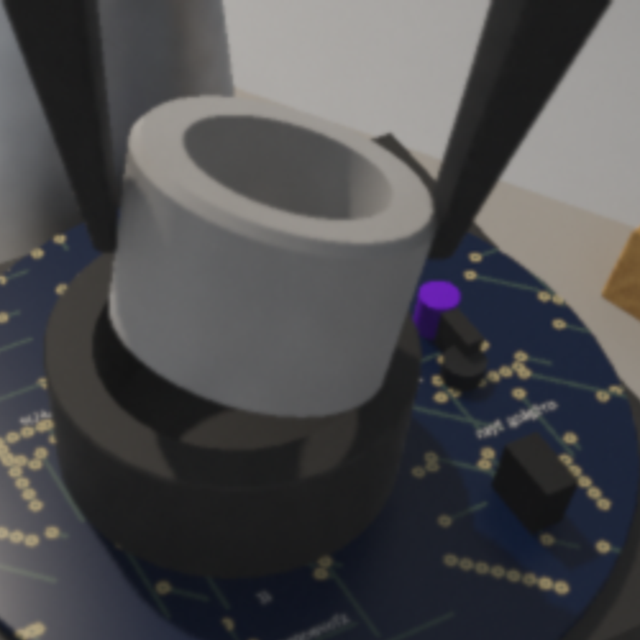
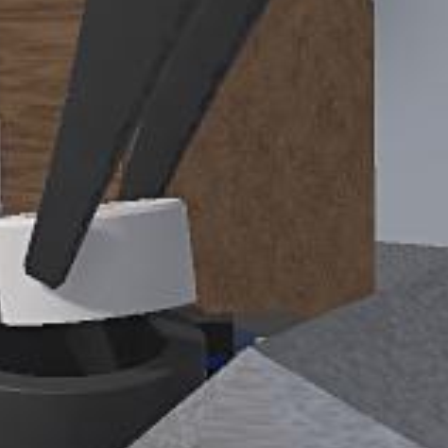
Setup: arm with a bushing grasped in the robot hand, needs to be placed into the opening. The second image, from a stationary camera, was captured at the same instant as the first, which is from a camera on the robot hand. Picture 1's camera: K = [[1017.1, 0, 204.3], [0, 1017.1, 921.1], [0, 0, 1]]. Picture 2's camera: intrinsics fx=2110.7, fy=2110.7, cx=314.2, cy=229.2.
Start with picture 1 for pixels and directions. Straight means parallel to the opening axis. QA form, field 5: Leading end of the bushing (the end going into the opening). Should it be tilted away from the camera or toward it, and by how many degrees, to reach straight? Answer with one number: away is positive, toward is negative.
12°

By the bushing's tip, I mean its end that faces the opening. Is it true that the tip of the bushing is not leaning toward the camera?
No

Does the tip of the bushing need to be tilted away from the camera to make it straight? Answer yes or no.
yes

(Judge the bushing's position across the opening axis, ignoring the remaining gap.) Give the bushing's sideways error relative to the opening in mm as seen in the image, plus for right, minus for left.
+2.2 mm

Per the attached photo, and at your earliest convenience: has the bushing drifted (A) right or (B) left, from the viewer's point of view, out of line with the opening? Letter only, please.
A

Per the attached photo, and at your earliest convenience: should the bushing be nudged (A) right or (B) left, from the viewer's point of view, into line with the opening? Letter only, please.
B

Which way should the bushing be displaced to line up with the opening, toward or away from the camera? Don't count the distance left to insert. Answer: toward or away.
away

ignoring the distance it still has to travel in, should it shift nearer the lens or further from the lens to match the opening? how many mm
further from the lens, 5.6 mm

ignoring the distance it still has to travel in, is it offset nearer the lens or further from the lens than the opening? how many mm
nearer the lens, 5.6 mm

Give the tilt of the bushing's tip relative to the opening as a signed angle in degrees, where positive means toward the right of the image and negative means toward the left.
-10°

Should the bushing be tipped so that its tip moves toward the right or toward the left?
Its tip should move toward the right.
